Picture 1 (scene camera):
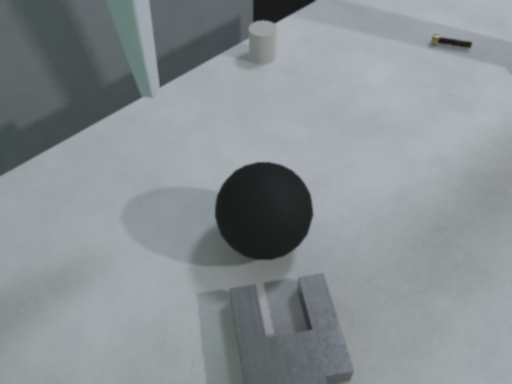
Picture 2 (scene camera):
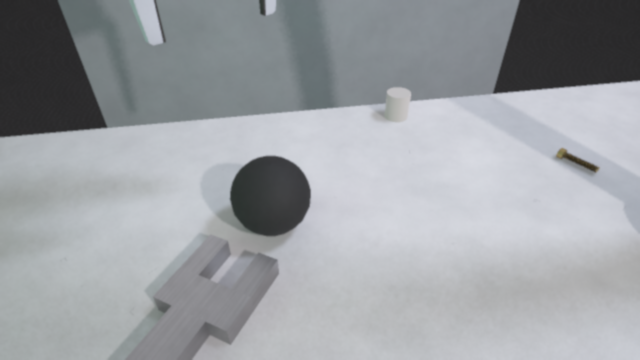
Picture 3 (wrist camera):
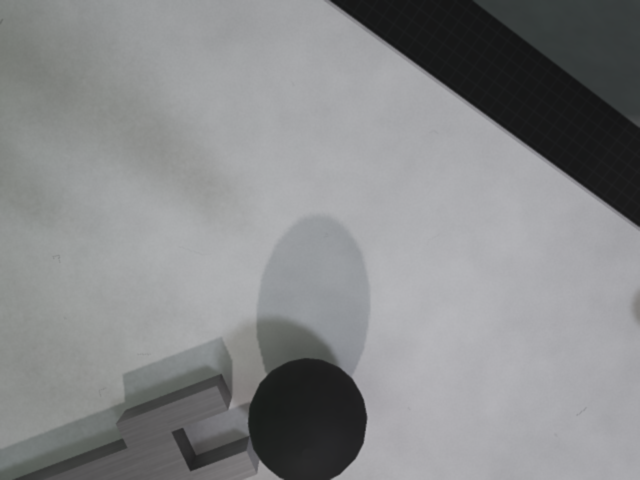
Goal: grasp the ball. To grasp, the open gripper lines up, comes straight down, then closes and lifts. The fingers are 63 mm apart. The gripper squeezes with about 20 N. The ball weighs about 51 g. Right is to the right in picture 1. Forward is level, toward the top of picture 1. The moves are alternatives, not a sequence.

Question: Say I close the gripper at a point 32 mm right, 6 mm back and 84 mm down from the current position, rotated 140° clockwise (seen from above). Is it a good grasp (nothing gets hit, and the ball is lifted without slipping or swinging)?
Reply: No.

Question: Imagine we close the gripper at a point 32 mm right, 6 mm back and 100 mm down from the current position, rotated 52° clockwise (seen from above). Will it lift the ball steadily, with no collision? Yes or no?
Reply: Yes

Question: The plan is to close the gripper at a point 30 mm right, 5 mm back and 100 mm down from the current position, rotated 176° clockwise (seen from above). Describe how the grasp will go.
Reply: It's held firmly, and lifts cleanly.

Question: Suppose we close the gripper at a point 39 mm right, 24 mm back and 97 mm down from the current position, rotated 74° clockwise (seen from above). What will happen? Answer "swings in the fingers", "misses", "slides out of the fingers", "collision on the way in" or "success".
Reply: slides out of the fingers

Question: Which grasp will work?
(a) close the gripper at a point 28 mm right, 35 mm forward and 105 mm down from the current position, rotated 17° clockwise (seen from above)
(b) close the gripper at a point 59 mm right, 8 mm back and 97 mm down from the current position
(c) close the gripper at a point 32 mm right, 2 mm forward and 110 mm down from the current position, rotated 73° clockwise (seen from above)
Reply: (c)

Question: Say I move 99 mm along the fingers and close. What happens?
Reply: The fingers miss it, and close on air.
